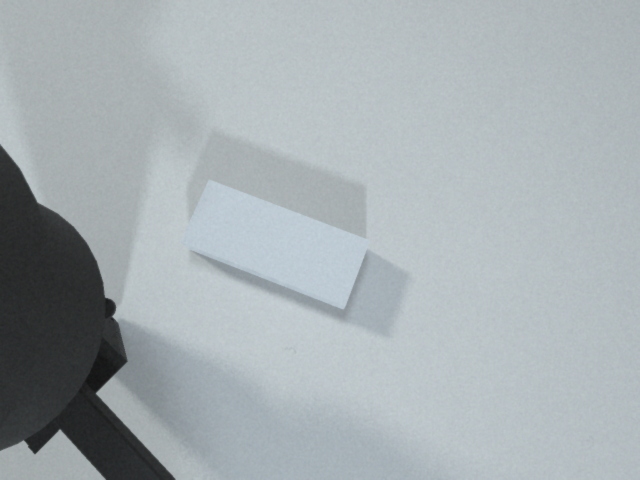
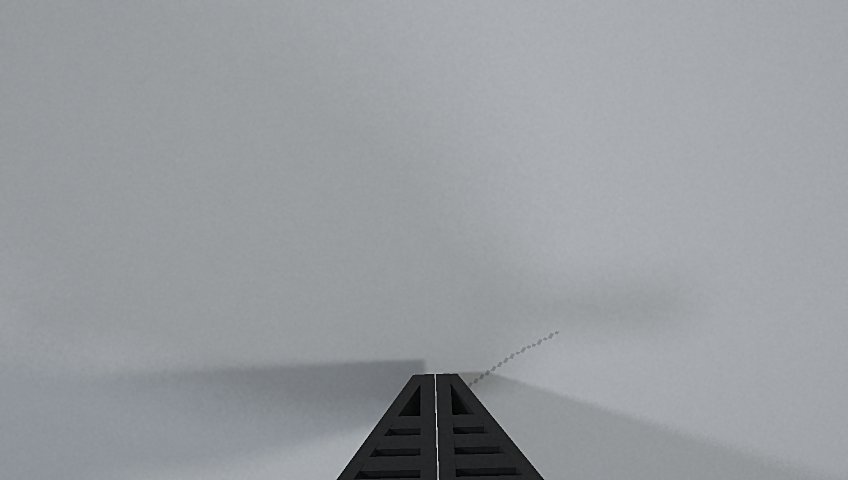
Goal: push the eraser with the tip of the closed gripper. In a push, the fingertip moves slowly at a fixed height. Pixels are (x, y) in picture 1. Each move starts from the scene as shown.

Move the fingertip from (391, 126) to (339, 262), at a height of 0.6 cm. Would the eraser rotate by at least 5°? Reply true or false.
true

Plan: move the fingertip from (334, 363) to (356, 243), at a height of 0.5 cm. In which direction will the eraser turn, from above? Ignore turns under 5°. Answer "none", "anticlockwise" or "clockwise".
anticlockwise

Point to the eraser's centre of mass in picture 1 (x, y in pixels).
(276, 245)

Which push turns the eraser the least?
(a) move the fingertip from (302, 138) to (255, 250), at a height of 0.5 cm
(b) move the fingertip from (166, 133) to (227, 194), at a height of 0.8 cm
(b)

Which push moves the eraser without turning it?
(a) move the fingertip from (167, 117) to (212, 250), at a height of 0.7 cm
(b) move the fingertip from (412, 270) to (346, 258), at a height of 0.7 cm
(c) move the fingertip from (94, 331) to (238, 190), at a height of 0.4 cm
(b)

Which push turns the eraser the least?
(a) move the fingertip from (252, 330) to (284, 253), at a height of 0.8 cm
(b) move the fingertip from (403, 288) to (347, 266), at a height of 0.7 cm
(b)
